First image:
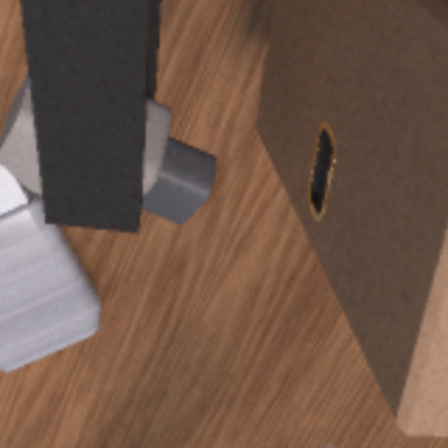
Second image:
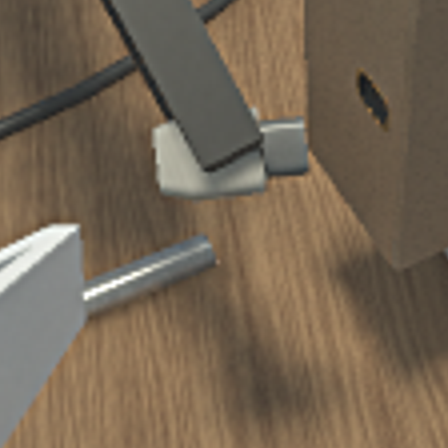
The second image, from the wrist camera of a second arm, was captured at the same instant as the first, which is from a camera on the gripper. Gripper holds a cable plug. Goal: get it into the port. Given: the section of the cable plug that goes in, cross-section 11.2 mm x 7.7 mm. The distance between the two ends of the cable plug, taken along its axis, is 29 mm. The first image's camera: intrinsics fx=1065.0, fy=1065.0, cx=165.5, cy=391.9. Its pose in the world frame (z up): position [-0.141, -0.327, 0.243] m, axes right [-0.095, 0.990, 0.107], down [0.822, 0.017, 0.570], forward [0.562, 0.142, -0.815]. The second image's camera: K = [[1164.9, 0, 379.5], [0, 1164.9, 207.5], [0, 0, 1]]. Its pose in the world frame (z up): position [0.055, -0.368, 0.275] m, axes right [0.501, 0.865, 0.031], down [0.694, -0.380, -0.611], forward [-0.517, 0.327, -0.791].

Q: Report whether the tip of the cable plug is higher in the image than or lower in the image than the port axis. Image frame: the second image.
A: Lower
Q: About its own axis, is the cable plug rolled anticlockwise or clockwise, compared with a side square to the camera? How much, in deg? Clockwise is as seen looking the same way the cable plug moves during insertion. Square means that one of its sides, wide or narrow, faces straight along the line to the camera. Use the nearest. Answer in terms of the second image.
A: Unclear from this view: somewhere between 1.0° clockwise and 32.0° anticlockwise. A closer look or another angle would help.
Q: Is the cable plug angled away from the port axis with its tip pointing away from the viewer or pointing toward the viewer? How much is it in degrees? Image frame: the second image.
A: Toward, 13.7°
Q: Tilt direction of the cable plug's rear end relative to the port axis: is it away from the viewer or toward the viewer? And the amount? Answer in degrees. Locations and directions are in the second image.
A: Away, 13.7°
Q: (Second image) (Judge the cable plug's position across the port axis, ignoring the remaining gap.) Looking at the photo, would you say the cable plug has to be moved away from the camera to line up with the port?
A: Yes
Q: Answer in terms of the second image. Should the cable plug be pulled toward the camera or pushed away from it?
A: pushed
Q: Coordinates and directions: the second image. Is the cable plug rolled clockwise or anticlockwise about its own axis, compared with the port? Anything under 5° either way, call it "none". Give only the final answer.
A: Clockwise
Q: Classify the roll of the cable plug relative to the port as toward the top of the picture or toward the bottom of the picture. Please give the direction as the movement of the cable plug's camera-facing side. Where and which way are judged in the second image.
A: Down
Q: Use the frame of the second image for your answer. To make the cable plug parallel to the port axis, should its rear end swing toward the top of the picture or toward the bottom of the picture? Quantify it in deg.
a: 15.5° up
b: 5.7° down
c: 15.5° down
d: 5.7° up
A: c
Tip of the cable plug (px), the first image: (198, 191)
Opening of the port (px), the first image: (321, 171)
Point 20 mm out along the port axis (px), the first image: (184, 165)
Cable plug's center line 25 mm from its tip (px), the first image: (37, 123)
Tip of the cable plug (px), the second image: (306, 145)
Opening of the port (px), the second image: (372, 99)
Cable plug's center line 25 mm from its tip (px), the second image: (177, 160)
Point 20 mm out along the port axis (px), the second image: (284, 134)
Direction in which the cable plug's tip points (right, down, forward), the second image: [0.99, -0.12, 0.11]
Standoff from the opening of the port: 17.4 mm
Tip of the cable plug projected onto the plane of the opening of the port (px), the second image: (383, 113)
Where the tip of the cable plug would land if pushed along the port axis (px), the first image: (315, 196)
